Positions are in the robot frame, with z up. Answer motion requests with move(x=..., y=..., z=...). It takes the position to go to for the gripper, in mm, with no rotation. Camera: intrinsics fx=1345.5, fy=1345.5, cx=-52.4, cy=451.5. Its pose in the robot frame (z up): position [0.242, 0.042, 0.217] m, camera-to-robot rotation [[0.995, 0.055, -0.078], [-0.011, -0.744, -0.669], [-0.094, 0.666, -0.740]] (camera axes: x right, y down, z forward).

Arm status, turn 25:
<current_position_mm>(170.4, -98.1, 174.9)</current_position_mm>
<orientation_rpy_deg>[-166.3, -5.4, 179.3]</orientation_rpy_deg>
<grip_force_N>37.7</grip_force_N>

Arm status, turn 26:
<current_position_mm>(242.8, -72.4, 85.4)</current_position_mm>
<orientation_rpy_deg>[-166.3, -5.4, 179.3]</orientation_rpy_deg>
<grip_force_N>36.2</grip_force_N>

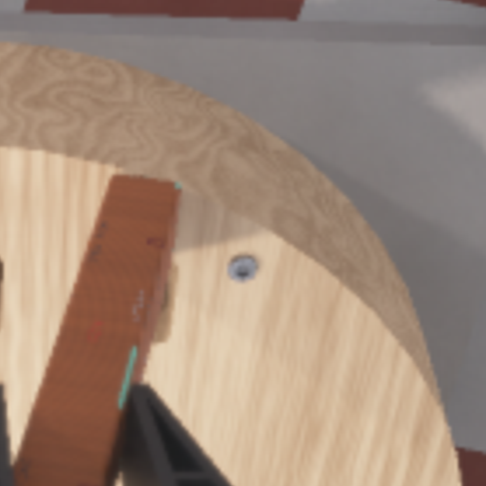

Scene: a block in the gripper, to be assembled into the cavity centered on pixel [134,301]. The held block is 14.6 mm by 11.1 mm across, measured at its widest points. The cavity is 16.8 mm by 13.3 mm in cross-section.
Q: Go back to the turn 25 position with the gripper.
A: move(x=170.4, y=-98.1, z=174.9)

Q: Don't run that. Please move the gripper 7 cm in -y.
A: move(x=242.8, y=-142.4, z=85.4)
